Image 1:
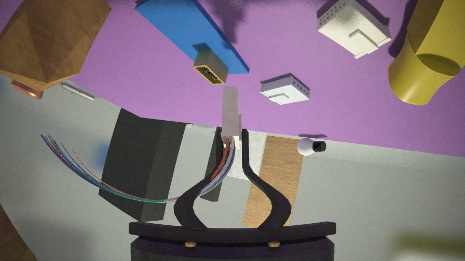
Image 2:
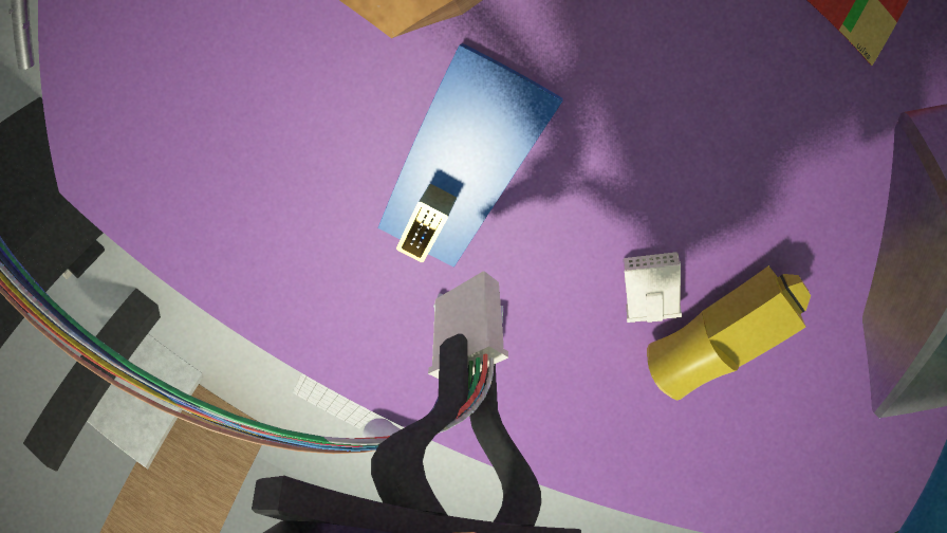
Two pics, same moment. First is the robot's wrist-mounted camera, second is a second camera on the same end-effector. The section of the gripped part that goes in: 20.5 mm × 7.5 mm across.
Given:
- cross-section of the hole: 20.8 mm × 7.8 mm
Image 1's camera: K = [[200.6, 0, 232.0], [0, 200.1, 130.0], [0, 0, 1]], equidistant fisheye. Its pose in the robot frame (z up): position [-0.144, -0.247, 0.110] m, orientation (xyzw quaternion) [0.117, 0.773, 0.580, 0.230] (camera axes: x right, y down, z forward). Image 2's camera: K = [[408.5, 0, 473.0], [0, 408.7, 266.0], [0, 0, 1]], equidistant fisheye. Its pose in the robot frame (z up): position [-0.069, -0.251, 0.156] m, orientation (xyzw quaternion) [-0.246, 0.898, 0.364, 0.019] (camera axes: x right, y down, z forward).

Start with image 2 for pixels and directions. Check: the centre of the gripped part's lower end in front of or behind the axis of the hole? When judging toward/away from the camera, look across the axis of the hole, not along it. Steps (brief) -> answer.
Image 2: leading end at [466, 291], hole at [420, 233]
Image 1: leading end at [231, 96], hole at [209, 75]
Let g be the gap along the axis, d the offset away from image 2's camera, and s the offset to the right in image 2
s ≈ 20.6 mm
In image 2 it looks 9.1 mm out along the axis: 0.66 g + 0.74 d - 0.09 s = 9.1
In image 1 it looks 14.6 mm across the axis (right is positive): 0.74 d + 0.68 s = 14.6
Solving: g = 15.7 mm, d = 0.8 mm
So: Behind
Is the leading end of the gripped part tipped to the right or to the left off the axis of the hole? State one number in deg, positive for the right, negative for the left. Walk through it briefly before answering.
Leading end at [466, 291]
10 mm back along its center line: [466, 317]
If it were straight, that would be at [458, 314]
The difference has a component of 8.5 px to the right
At about 3.4 px/mm, that's 8.5 / 3.4 = 2.5 mm
Its rear end leans asin(2.5 / 10) = 14° that way, so its leading end points to the left
So: -14
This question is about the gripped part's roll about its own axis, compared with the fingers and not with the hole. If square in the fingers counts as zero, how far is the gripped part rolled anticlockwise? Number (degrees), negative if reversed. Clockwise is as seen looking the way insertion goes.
3
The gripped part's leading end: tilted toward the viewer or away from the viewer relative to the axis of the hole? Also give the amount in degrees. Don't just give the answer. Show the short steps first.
Leading end at [466, 291]
10 mm back along its center line: [466, 317]
If it were straight, that would be at [458, 314]
The difference has a component of 0.4 px away from the viewer
At about 2.22 px/mm, that's 0.4 / 2.22 = 0.2 mm
Its rear end leans asin(0.2 / 10) = 1° that way, so its leading end points toward the viewer
So: Toward, 1°
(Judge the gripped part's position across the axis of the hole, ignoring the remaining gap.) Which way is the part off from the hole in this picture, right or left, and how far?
Right, 20.6 mm
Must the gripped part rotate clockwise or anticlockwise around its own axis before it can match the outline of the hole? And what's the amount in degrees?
Anticlockwise, 24°
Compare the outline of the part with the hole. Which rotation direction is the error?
Clockwise
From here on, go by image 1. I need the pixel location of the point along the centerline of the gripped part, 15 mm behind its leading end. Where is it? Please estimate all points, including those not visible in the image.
[231, 121]
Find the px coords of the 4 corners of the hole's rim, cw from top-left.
[195, 67], [205, 66], [222, 83], [213, 83]
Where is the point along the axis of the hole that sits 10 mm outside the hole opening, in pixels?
[205, 89]
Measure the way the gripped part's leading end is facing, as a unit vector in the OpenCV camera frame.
[0.00, -0.94, 0.35]
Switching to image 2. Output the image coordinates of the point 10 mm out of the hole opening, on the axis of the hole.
[411, 252]
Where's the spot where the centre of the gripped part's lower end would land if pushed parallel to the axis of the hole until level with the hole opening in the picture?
[476, 259]
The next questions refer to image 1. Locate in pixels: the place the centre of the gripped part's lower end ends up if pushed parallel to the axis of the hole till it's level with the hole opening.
[237, 72]
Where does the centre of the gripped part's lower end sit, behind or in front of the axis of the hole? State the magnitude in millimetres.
In front, 13.5 mm
